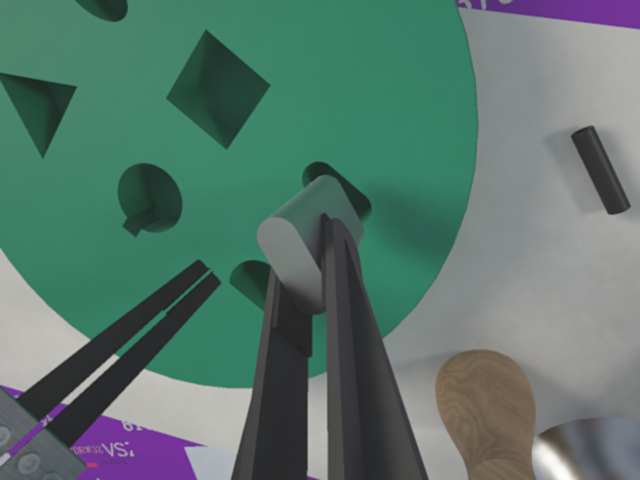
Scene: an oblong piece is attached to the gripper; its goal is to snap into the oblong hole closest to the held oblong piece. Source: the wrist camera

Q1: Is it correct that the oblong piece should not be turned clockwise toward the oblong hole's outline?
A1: Yes
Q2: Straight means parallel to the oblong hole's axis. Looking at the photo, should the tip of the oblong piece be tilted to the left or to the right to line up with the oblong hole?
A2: To the left.
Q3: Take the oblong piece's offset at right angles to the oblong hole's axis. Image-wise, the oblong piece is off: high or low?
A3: Low
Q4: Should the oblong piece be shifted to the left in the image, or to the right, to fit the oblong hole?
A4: It should be shifted to the left.
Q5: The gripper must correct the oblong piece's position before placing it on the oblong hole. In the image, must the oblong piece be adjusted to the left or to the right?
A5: To the left
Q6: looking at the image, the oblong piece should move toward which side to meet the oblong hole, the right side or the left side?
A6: the left side
